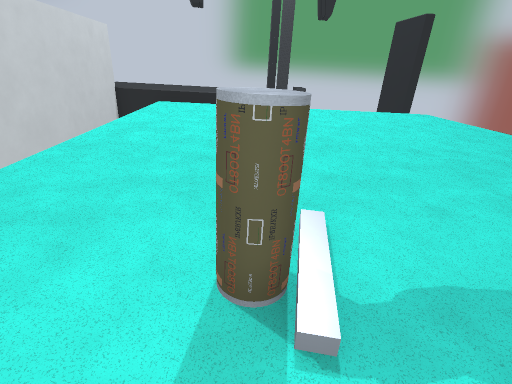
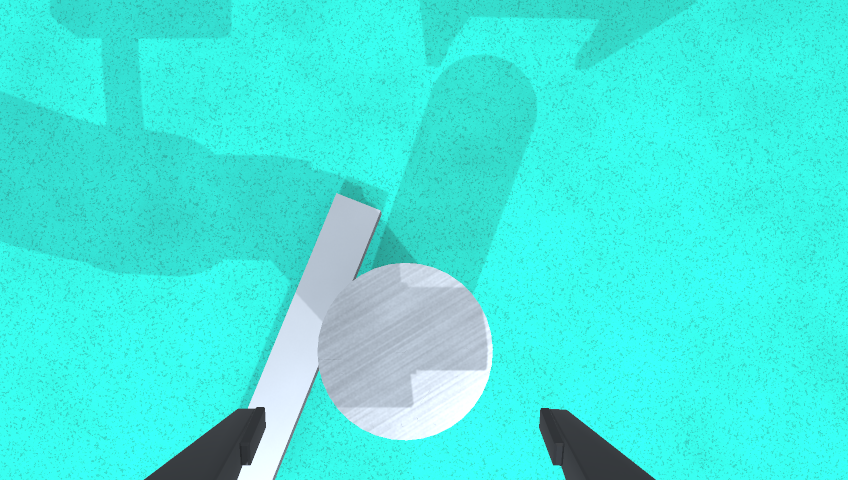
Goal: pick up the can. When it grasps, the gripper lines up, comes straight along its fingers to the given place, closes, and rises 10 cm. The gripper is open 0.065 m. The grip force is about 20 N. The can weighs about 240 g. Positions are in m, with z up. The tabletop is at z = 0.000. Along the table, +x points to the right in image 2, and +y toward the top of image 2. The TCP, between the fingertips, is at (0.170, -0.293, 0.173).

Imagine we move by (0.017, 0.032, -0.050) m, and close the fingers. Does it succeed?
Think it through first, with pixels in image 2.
Open fingertips: (355, 286) and (557, 288)
Their height above the table: 0.124 m
Way in: a finger hits the can at (347, 304).
Answer: No

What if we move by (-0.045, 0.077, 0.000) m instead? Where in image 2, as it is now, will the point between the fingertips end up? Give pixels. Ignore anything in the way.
(220, 100)

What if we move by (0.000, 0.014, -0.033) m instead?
(403, 347)
